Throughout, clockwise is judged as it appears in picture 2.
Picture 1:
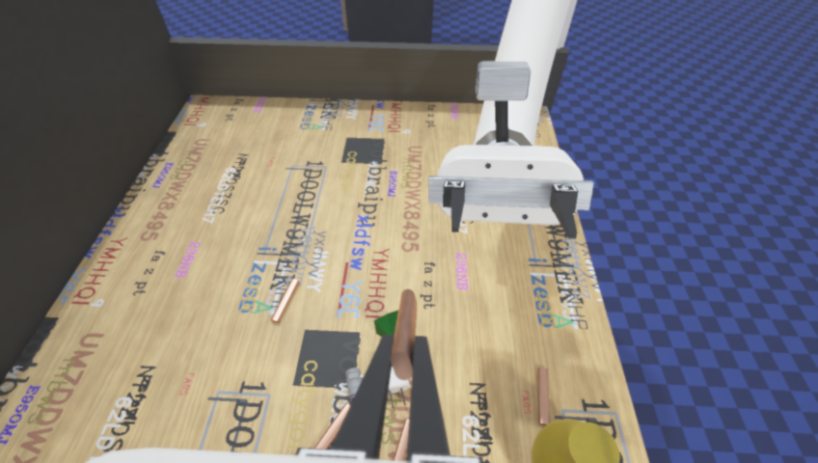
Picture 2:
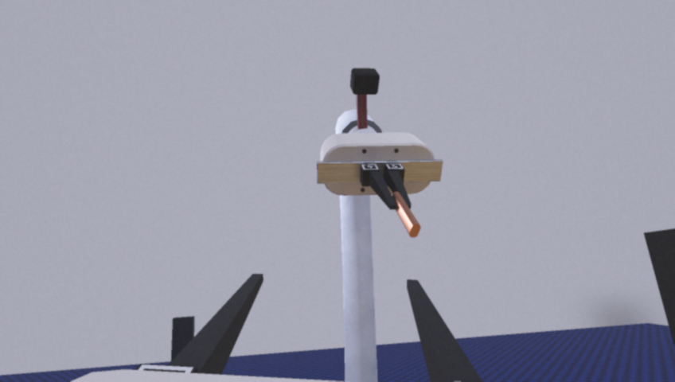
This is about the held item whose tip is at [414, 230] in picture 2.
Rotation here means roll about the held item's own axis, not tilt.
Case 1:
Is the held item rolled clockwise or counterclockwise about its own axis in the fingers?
clockwise
